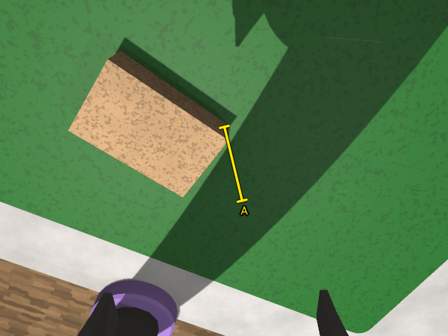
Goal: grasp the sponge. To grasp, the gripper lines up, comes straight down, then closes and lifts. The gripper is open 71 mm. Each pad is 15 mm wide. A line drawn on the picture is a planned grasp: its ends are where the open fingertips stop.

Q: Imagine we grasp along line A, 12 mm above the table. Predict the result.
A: A finger hits the sponge on the way in.
